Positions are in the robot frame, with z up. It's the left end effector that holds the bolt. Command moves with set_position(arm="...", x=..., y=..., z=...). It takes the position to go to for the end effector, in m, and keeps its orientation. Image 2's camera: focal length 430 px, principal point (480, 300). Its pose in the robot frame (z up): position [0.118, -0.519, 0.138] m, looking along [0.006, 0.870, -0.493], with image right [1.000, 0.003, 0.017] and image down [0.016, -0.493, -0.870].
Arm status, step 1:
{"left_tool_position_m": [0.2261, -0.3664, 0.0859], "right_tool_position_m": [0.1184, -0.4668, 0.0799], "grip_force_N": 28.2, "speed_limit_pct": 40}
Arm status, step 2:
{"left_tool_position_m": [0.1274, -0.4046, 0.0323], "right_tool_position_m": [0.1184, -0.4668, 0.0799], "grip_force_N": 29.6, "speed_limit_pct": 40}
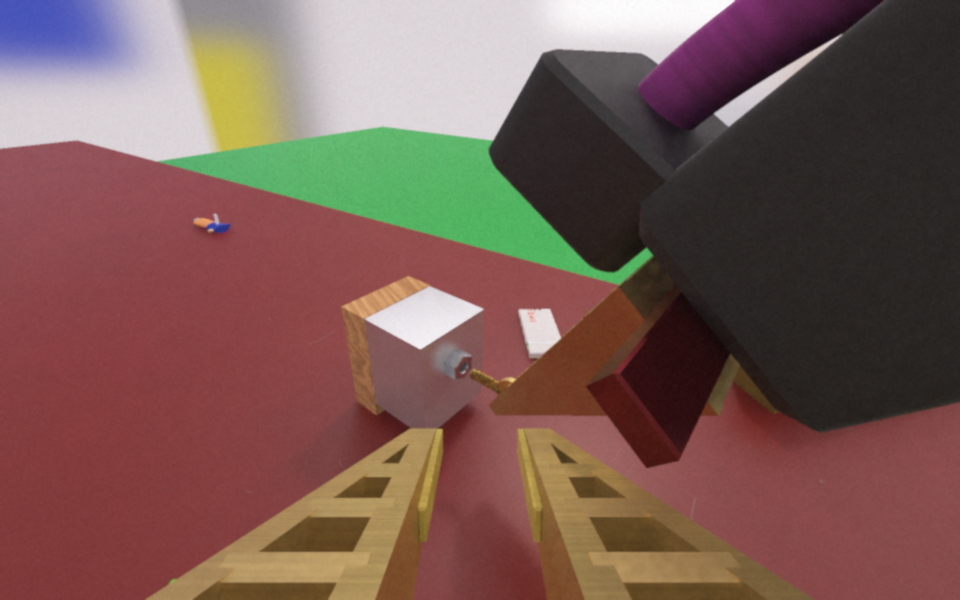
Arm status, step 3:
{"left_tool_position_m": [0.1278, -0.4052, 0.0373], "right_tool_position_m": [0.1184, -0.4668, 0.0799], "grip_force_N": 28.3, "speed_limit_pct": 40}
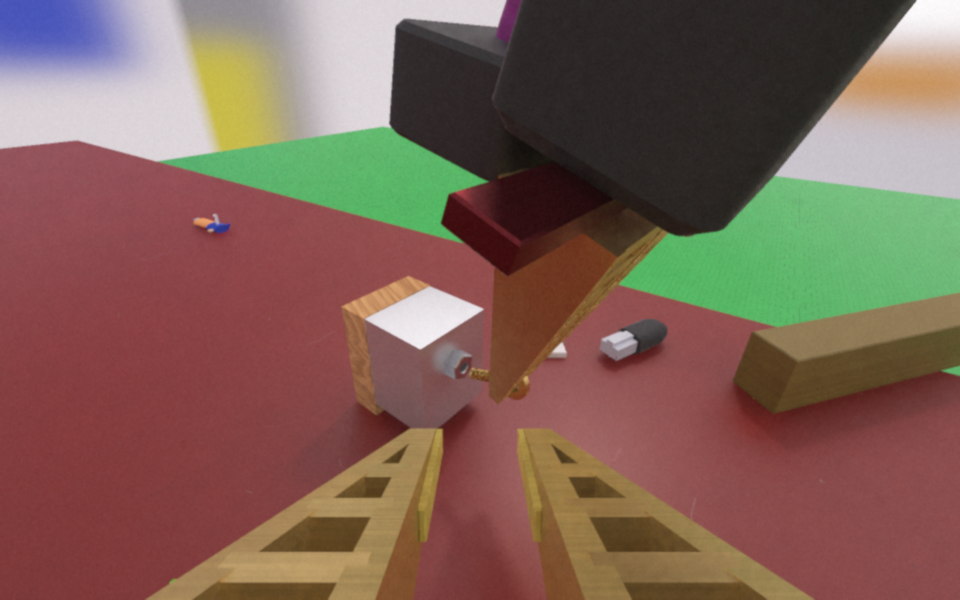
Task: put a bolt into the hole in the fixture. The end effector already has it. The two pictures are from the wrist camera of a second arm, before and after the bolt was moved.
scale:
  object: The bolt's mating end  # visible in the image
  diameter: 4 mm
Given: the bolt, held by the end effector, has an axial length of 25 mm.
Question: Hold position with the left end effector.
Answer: set_position(arm="left", x=0.1278, y=-0.4052, z=0.0373)
